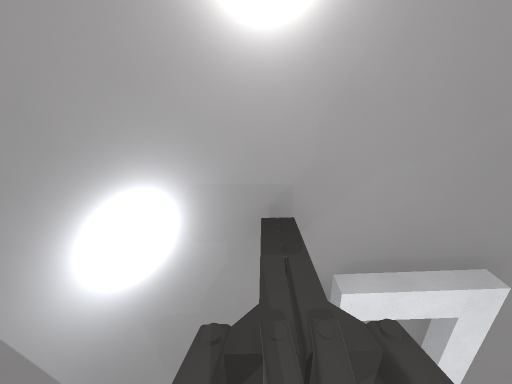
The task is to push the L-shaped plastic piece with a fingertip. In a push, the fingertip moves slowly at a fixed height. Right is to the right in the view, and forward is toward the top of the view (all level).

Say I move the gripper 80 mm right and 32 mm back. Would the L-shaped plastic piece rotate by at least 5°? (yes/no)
no

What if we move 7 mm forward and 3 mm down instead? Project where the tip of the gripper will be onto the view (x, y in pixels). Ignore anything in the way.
(277, 216)

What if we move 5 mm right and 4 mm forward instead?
(289, 225)

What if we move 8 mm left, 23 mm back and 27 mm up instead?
(263, 316)
